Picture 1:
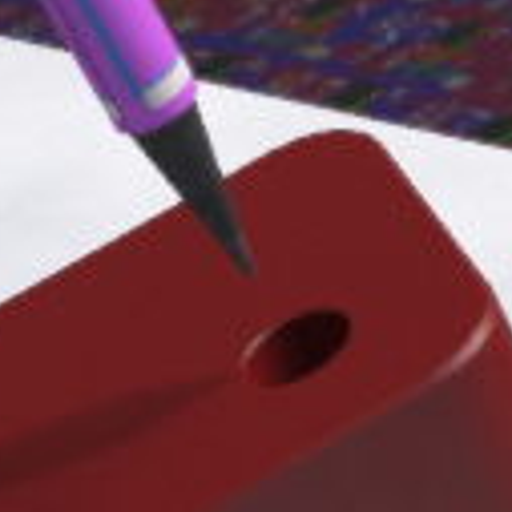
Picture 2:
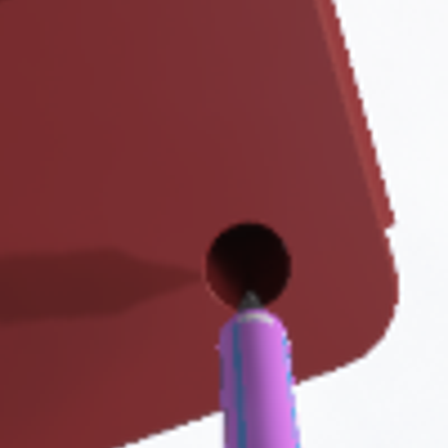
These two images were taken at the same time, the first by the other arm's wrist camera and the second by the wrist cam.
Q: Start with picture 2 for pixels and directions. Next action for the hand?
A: It's lined up and straight, so guide it straight in.
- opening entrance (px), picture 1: [295, 347]
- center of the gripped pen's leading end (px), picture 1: [252, 276]
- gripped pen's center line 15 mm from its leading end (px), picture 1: [175, 140]
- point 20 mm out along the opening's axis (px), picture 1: [196, 172]
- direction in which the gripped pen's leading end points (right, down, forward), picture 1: [0.40, 0.74, 0.54]
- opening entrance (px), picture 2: [247, 267]
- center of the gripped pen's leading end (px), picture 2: [248, 294]
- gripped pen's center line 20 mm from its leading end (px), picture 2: [253, 348]
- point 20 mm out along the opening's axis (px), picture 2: [252, 318]
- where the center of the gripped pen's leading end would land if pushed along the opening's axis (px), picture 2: [246, 273]
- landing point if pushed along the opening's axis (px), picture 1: [295, 351]
